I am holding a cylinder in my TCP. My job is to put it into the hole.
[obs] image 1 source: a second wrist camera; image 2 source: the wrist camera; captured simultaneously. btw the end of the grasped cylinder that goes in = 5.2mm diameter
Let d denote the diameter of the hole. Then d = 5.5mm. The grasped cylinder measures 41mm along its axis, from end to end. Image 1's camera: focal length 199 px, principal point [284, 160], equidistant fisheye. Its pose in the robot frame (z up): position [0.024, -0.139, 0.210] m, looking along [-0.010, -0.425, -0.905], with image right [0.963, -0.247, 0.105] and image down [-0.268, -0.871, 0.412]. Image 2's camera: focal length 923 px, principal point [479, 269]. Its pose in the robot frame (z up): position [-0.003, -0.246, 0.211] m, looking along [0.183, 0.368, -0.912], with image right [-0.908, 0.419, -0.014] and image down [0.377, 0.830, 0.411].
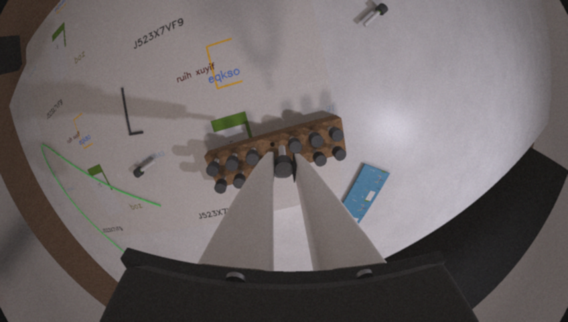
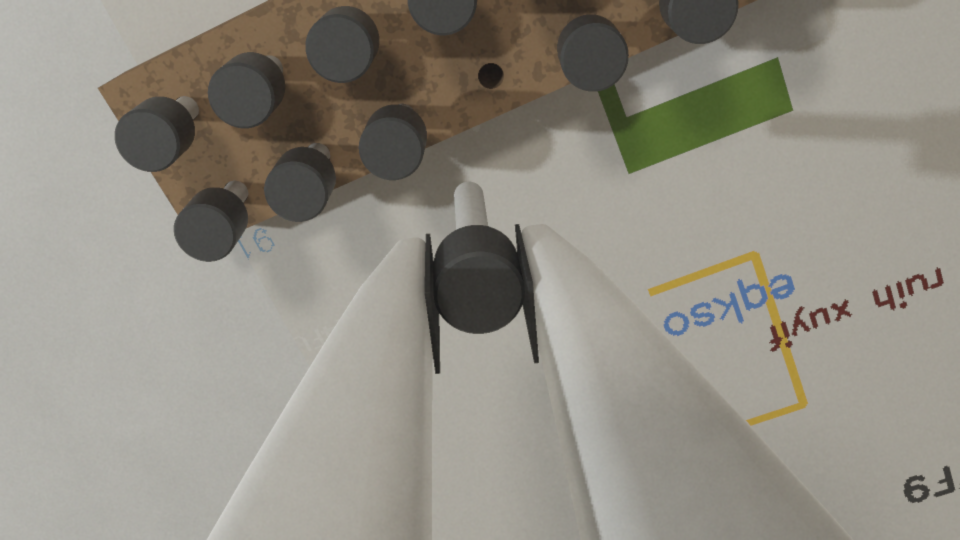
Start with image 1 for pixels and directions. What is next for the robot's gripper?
Swing the cylinder's back end 3° right, pivoting on its tip. Shift the cylinder 7.7 mm left and 10.0 mm farther from the camera. Then push it straight in.
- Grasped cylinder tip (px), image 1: [281, 147]
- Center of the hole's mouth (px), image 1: [272, 144]
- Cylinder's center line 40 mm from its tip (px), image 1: [283, 169]
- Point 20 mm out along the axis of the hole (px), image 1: [273, 151]
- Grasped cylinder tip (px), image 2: [468, 195]
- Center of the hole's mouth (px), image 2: [490, 75]
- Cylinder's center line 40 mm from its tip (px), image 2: [479, 292]
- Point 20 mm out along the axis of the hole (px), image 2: [490, 98]
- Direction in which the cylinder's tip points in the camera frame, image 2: [-0.05, -0.41, 0.91]
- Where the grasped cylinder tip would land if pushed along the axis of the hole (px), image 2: [473, 131]
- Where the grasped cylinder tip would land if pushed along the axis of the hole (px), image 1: [277, 133]

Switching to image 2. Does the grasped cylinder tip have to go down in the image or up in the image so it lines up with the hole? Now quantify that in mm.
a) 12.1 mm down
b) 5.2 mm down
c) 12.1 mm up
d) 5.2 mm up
c

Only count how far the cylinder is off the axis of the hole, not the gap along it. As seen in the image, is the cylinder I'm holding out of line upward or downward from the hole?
downward
